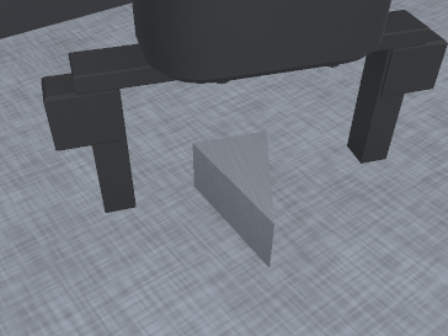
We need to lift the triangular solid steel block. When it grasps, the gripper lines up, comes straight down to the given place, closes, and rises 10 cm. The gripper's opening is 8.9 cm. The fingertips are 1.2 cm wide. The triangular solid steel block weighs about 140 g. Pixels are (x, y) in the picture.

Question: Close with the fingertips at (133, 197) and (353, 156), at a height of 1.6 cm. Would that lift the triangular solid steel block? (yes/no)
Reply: yes
